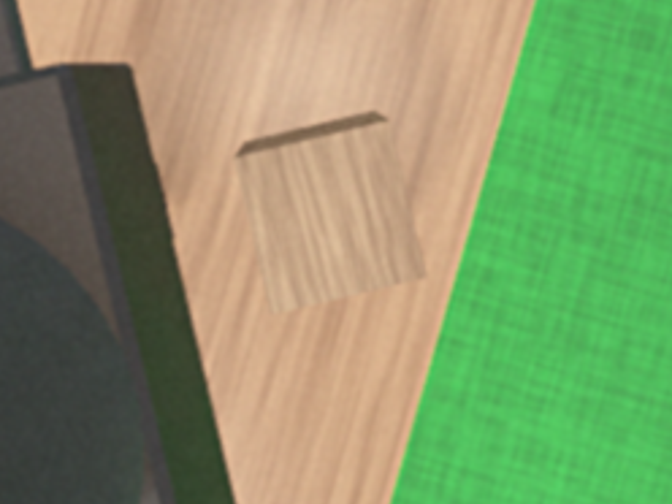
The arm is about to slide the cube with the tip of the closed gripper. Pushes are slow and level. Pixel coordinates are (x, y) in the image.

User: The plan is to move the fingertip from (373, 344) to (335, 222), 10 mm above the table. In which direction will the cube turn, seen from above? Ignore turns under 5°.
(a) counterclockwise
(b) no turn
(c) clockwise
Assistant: b
